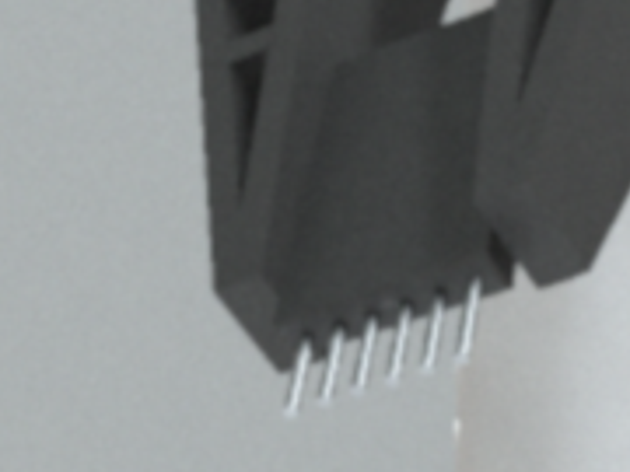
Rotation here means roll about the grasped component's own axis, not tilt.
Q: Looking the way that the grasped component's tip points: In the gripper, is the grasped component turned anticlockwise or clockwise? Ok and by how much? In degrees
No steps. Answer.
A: 0.9 degrees anticlockwise
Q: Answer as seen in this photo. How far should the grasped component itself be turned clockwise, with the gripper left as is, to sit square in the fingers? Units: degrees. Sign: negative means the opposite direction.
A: -0.9
